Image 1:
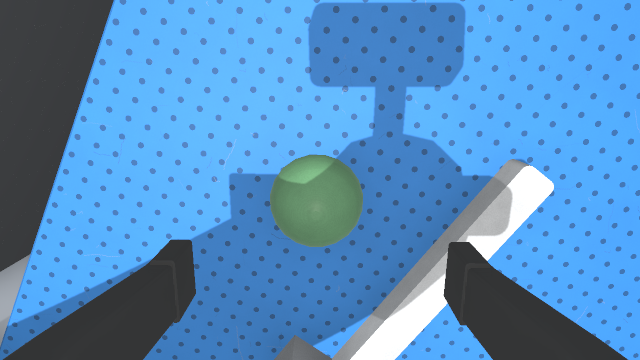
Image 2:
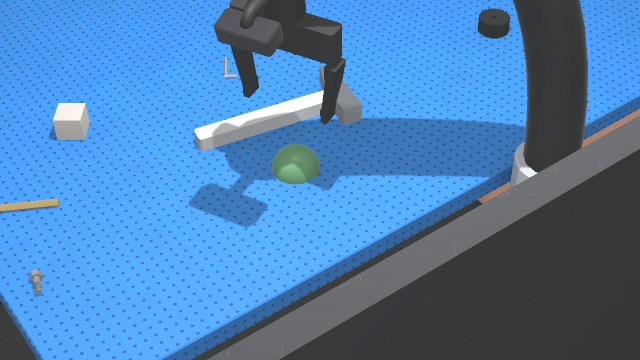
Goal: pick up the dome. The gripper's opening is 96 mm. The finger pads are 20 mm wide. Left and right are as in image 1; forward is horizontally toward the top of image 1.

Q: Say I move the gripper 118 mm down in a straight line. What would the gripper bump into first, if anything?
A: The table
